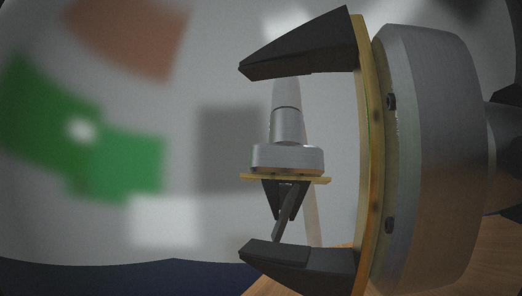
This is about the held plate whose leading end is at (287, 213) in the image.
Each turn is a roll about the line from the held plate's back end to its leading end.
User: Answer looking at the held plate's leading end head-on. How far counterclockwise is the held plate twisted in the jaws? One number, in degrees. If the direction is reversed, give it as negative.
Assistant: -18
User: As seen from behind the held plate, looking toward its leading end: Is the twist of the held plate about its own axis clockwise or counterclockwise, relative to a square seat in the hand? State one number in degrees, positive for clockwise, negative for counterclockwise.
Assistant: -18
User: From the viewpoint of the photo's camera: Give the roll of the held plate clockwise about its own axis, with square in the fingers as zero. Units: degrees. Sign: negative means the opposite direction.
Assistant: 18
